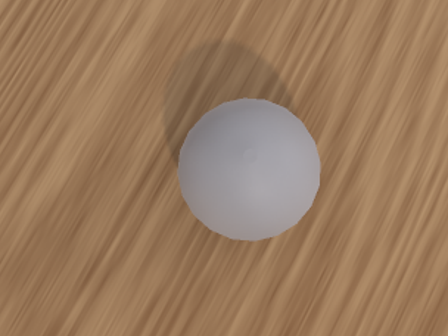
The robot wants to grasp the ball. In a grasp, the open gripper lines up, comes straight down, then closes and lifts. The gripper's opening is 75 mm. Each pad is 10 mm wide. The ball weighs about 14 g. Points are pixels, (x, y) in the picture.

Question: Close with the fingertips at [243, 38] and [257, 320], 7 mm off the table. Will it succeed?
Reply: Yes.
